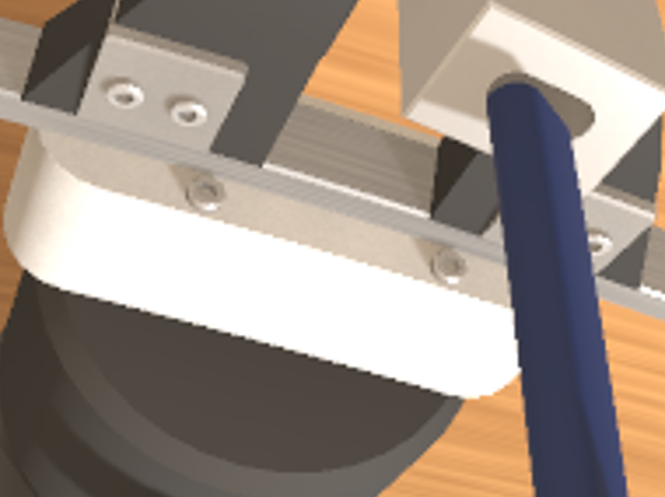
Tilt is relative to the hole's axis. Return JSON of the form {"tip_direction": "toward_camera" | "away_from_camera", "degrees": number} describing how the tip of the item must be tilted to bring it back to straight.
{"tip_direction": "away_from_camera", "degrees": 8}
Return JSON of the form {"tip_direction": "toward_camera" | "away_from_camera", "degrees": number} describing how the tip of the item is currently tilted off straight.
{"tip_direction": "toward_camera", "degrees": 8}
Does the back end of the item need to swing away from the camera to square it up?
No
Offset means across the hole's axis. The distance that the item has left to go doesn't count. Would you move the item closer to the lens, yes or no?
No
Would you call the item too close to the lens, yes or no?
Yes
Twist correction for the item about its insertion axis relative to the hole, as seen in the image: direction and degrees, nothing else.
counterclockwise 29°
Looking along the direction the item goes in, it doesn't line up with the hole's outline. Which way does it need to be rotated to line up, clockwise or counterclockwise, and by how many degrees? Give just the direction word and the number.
counterclockwise 29
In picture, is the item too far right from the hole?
No
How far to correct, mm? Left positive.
-1 mm
